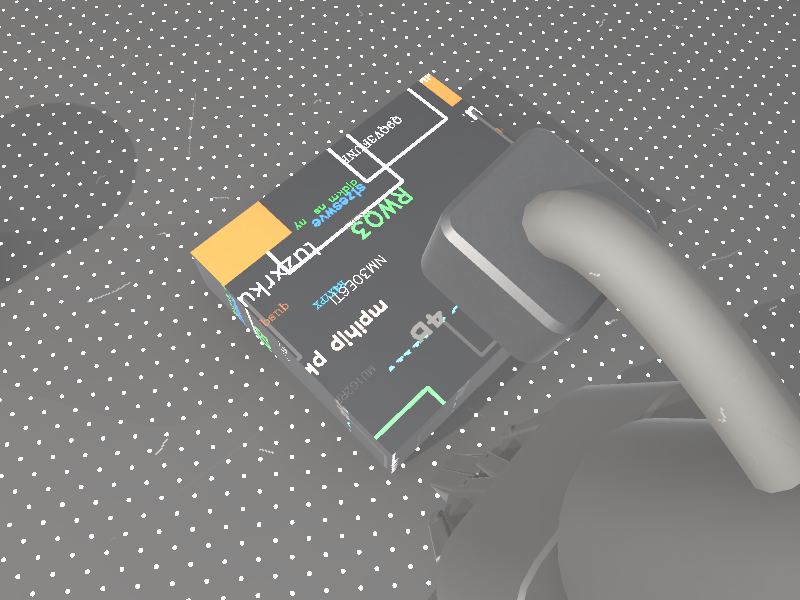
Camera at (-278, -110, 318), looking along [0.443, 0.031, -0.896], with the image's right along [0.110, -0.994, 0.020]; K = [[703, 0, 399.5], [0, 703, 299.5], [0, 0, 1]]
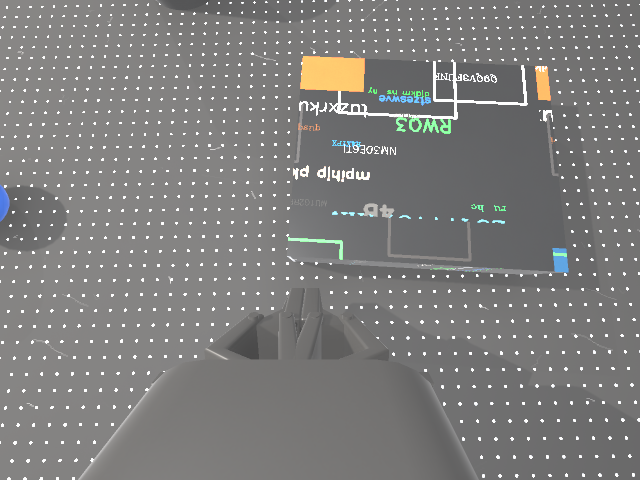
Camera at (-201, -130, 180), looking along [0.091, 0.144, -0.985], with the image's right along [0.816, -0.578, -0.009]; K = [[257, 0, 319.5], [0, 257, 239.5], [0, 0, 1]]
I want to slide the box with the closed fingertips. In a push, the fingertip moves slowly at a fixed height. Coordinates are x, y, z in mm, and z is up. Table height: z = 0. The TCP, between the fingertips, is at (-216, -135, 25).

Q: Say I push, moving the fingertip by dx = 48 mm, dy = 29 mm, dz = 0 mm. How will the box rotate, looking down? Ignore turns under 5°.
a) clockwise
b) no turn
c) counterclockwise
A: a
